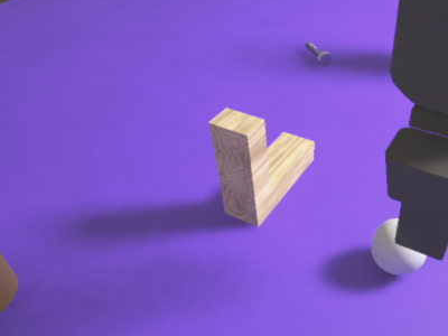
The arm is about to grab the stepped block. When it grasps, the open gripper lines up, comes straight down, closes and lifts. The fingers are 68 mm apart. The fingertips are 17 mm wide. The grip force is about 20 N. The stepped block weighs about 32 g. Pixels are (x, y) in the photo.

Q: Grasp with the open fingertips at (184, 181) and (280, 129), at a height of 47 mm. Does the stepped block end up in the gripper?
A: Yes
